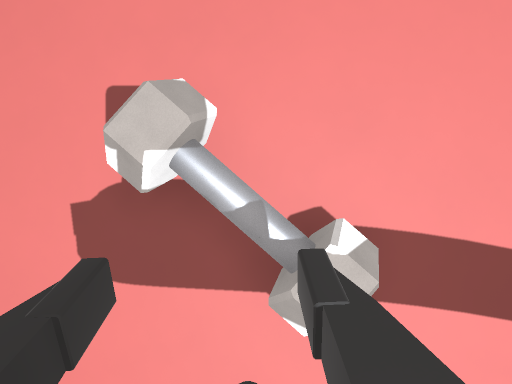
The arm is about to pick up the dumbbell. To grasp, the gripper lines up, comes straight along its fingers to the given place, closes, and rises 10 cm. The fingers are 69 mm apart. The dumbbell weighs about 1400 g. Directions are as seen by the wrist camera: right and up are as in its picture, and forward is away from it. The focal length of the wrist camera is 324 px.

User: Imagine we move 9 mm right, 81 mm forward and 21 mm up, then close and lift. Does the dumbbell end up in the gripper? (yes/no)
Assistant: no
